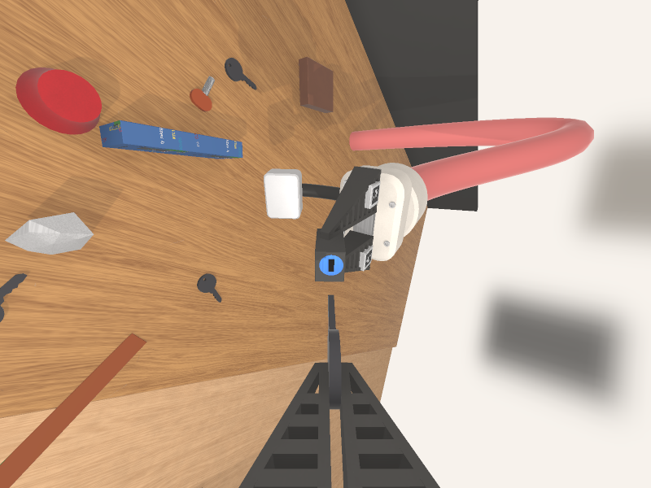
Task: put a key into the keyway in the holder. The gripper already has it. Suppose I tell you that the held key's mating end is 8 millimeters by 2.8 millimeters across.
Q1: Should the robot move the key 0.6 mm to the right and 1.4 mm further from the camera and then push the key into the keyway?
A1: Not yet. That move goes the wrong way. Shift the key 0.6 mm to the right and 1.4 mm nearer to the camera. Then slide it straight in.
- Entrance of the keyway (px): (331, 265)
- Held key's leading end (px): (330, 297)
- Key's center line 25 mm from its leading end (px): (332, 337)
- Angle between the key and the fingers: 0.0 deg
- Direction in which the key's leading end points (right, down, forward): [-0.01, -0.47, 0.88]
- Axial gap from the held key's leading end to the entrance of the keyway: 26.3 mm
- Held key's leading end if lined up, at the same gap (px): (331, 294)
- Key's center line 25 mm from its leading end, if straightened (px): (331, 337)
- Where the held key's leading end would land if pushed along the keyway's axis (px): (330, 267)
